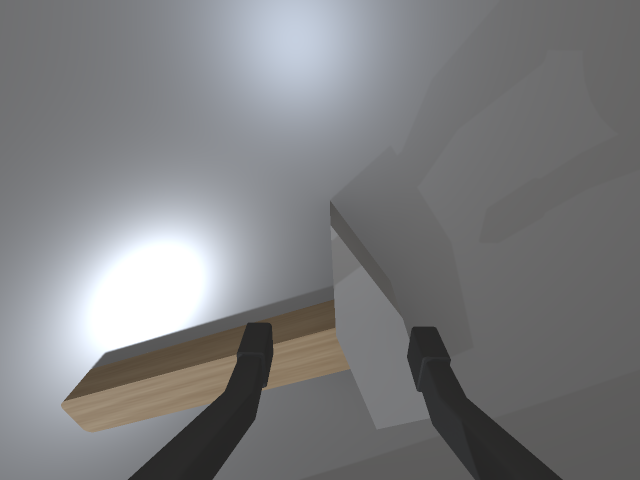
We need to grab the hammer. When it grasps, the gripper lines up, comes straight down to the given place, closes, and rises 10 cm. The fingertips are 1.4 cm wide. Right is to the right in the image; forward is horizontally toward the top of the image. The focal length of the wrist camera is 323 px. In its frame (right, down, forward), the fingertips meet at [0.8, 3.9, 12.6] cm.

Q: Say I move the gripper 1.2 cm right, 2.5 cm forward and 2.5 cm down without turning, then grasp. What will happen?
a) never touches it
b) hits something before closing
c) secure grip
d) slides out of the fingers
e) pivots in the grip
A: e

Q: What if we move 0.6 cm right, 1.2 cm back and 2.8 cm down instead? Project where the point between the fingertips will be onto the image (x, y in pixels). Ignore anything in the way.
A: [349, 319]

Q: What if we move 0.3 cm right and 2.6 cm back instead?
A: [347, 388]

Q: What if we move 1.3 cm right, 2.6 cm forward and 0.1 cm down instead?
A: [377, 283]

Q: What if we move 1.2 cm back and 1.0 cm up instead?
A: [340, 384]

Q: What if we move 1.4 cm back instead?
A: [339, 367]

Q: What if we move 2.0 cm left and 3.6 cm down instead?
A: [296, 288]

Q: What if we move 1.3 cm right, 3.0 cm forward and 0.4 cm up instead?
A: [382, 280]
